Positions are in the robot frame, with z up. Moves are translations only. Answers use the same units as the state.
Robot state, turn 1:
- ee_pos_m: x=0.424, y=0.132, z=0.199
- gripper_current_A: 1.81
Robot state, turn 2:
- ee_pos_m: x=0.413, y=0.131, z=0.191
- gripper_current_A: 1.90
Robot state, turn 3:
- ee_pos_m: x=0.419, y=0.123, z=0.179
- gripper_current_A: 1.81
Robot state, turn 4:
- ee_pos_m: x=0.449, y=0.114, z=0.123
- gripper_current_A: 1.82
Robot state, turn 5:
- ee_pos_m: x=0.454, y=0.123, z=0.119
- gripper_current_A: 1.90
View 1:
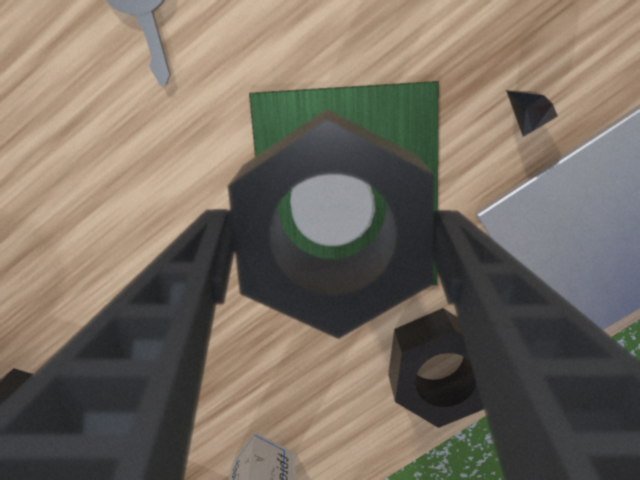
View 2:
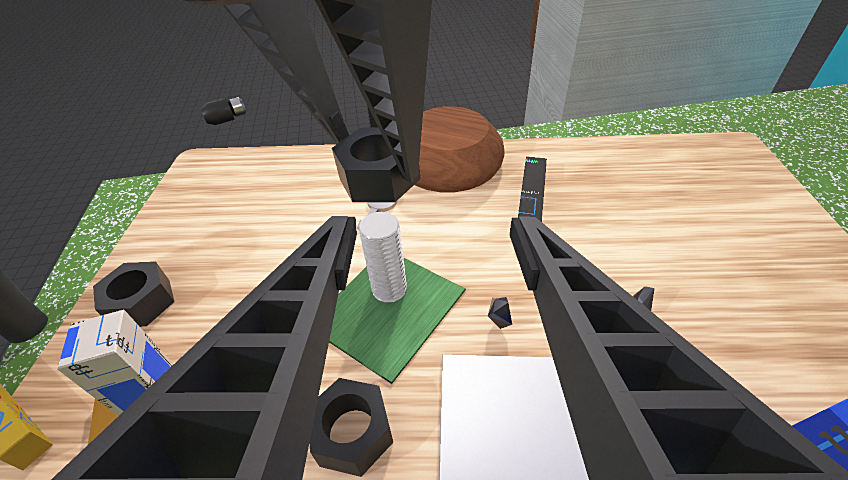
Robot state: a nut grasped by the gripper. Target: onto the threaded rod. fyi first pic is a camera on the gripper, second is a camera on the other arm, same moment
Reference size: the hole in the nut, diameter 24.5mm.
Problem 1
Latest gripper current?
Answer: 1.90 A

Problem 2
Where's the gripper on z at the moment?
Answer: 0.119 m

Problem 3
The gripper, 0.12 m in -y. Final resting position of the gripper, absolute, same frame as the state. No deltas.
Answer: x=0.454, y=0.003, z=0.119

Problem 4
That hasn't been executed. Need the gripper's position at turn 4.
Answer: x=0.449, y=0.114, z=0.123
